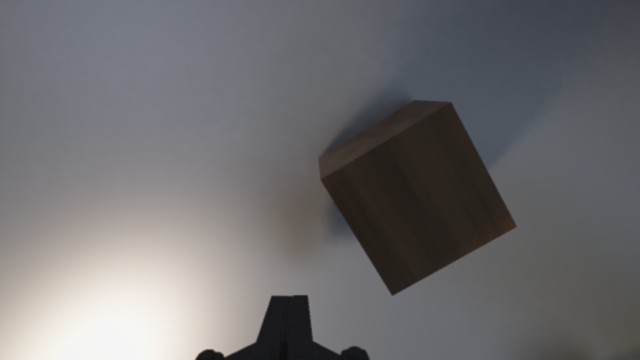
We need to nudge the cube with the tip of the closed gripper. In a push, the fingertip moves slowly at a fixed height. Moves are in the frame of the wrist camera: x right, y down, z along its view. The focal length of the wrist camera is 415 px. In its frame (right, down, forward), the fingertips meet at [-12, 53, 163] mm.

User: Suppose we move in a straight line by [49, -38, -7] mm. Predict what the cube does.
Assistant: It slides, and turns counterclockwise by about 25° (seen from above).
